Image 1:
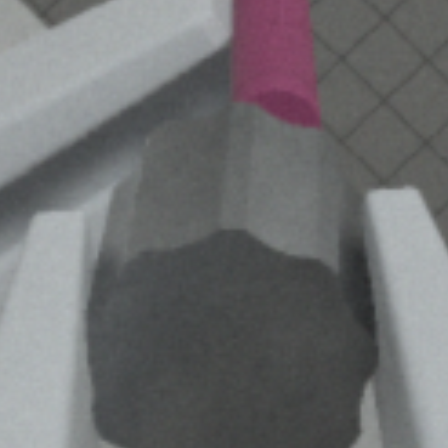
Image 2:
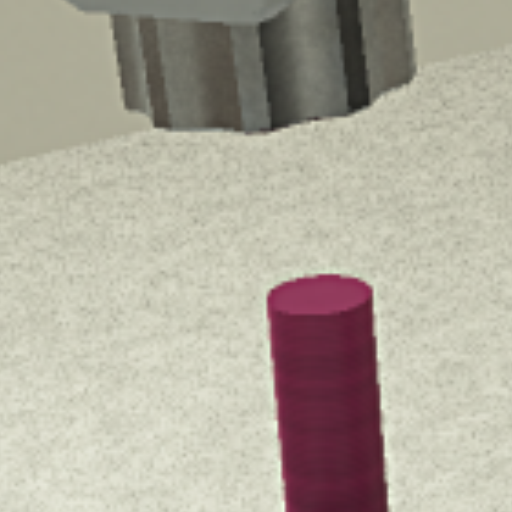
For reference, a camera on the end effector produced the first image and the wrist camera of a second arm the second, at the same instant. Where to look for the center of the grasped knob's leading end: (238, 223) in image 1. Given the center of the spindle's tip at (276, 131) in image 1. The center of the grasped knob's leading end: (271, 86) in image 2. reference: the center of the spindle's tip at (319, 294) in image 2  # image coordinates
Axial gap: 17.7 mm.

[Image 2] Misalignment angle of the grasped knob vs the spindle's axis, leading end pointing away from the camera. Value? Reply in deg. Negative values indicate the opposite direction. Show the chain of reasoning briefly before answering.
If it were straight, the grasped knob would be seen about 74° from end-on
It's seen about 73° from end-on
Its rear end leans 74 - 73 = 1° nearer to the camera, so its leading end points further from the camera
Answer: 1

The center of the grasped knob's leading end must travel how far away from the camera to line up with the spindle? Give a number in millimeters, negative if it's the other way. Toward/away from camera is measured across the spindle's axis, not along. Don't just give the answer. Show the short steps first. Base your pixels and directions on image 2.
Image 2: leading end at (271, 86), spindle at (319, 294)
Image 1: leading end at (238, 223), spindle at (276, 131)
Let g be the gap along the axis, d the offset away from image 2's camera, and s the offset to the right in image 2
s ≈ -2.3 mm
In image 2 it looks 15.4 mm out along the axis: 0.93 g + 0.37 d = 15.4
In image 1 it looks -3.6 mm across the axis (right is positive): 0.86 d + 0.51 s = -3.6
Solving: g = 17.7 mm, d = -2.8 mm
Answer: 2.8
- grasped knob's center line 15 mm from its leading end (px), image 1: (231, 317)
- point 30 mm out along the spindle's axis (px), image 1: (286, 306)
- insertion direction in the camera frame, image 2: [0.08, 0.97, 0.25]
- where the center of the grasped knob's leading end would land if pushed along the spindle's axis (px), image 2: (290, 310)
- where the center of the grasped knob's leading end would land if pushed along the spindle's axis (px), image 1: (237, 128)

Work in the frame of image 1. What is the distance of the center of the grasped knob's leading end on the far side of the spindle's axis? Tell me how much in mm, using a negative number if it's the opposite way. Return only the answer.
-0.5

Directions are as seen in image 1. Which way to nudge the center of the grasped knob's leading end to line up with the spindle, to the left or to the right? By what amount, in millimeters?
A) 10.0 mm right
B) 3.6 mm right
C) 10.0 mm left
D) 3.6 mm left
B

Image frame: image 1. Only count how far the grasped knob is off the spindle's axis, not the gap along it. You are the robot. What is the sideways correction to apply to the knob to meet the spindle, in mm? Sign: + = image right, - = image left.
+3.6 mm
